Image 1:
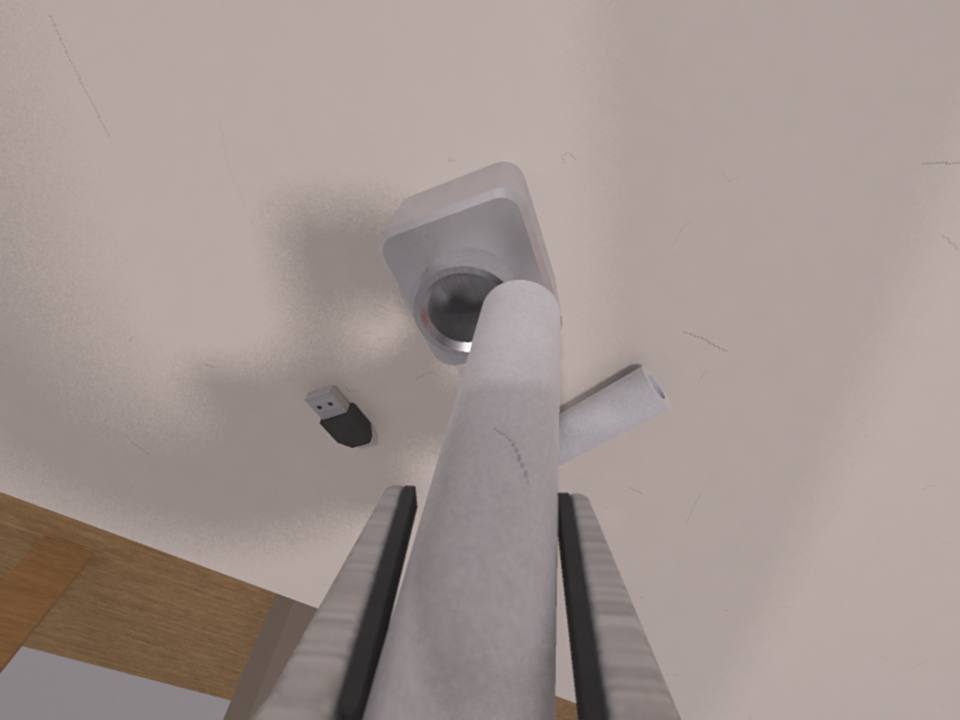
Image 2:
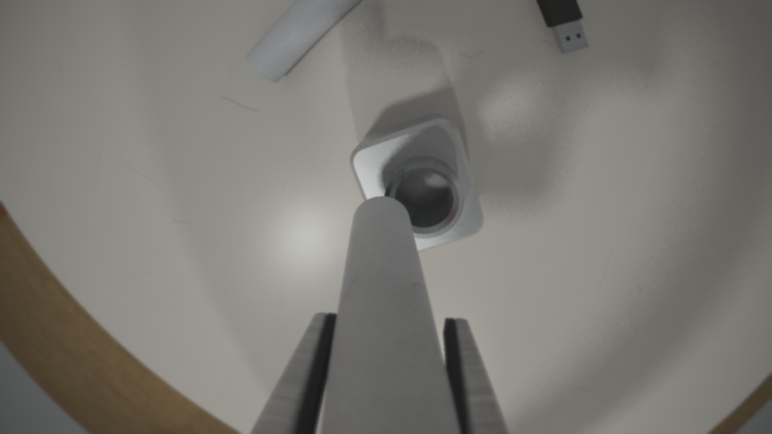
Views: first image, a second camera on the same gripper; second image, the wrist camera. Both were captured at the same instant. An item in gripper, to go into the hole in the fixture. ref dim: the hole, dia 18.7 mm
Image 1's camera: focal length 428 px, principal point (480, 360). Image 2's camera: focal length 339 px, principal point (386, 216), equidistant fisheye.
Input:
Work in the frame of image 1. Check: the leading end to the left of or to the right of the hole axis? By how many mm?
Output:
Right, 12 mm
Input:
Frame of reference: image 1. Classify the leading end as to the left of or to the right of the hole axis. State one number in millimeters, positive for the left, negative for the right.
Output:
-12
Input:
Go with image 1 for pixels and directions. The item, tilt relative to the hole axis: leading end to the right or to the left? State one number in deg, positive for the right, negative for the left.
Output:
5
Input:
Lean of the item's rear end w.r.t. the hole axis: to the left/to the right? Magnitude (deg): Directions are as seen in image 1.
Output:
Left, 5°
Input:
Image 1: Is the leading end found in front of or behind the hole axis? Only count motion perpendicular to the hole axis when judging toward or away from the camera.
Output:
In front
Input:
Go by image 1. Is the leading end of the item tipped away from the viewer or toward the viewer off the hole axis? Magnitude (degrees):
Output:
Toward, 1°
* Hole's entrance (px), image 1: (465, 314)
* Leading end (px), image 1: (520, 315)
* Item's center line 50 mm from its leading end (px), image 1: (489, 524)
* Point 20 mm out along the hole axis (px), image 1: (456, 367)
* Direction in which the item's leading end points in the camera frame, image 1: [0.15, -0.61, 0.78]
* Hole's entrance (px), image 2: (424, 202)
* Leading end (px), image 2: (381, 223)
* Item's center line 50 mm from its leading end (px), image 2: (385, 338)
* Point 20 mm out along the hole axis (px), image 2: (427, 227)
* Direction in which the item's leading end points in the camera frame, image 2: [-0.03, -0.36, 0.93]
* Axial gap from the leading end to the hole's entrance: 7 mm
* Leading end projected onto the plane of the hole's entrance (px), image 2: (383, 214)
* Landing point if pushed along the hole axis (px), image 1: (520, 298)
